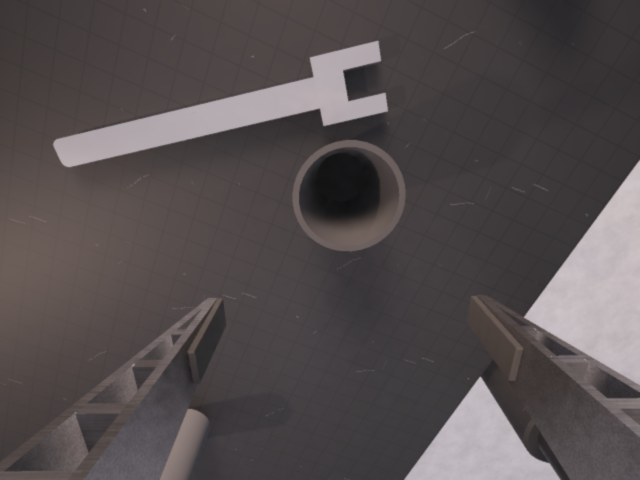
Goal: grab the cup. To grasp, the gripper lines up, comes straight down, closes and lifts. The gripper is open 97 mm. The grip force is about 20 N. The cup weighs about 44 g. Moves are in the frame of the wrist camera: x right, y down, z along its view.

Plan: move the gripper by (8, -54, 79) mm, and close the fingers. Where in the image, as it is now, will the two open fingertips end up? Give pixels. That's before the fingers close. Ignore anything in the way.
(273, 200) and (425, 198)

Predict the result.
It's held firmly, and lifts cleanly.

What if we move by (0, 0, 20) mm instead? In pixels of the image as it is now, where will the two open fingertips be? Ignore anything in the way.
(237, 302) and (448, 300)

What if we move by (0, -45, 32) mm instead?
(243, 206) and (439, 204)
